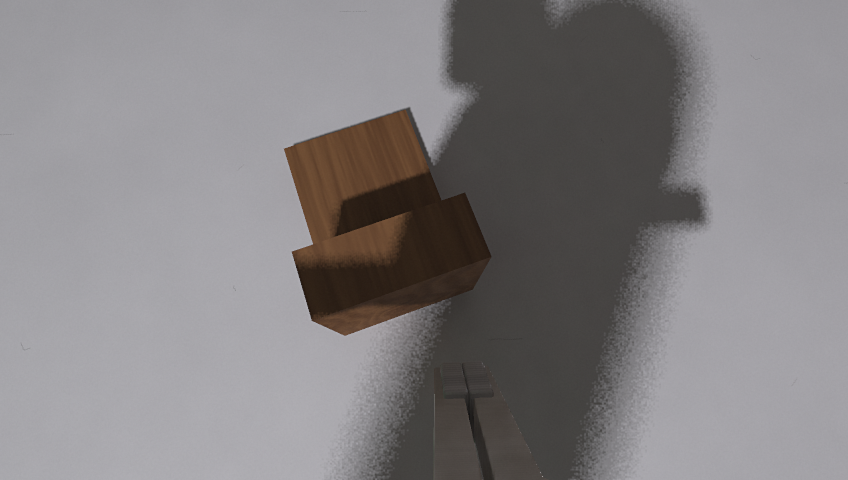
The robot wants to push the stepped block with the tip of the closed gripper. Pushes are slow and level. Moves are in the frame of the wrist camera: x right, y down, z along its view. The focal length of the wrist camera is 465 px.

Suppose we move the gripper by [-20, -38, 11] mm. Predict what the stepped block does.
It slides along with almost no turn.

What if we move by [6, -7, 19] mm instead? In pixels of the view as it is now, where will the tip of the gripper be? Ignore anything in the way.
[477, 343]

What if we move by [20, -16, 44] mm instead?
[505, 304]

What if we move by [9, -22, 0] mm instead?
[495, 305]
